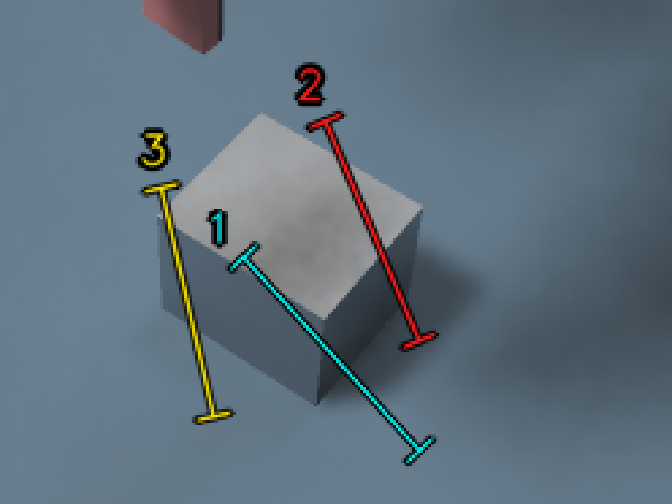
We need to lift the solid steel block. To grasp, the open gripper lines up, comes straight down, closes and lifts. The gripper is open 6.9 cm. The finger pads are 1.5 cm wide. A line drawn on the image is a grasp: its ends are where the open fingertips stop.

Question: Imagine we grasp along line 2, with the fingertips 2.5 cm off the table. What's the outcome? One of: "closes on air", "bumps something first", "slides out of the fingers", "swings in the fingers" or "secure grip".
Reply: slides out of the fingers
